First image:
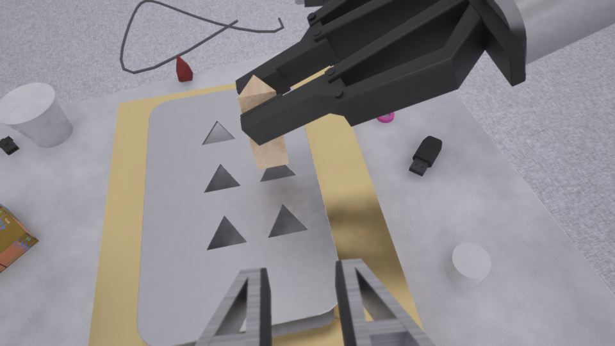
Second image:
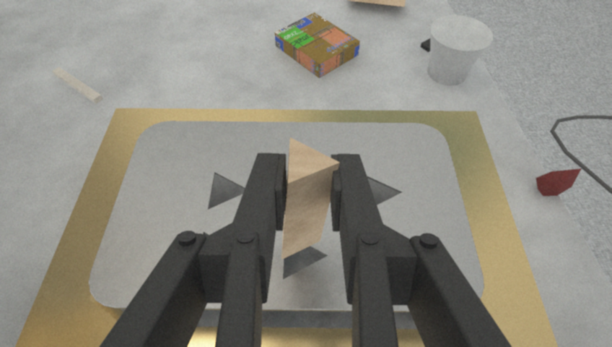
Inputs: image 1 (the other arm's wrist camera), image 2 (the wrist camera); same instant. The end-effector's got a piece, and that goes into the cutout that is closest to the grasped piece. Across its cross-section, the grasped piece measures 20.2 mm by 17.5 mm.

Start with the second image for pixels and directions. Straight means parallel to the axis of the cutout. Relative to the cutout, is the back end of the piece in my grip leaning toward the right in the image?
Yes
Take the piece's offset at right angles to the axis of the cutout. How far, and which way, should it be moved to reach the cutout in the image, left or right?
1.4 mm right
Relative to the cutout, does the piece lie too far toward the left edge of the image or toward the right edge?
It lies too far toward the left edge.
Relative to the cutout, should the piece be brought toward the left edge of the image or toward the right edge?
It should be brought toward the right edge.
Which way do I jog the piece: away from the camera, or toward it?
toward
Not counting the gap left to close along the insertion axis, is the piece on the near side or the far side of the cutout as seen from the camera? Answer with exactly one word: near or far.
far
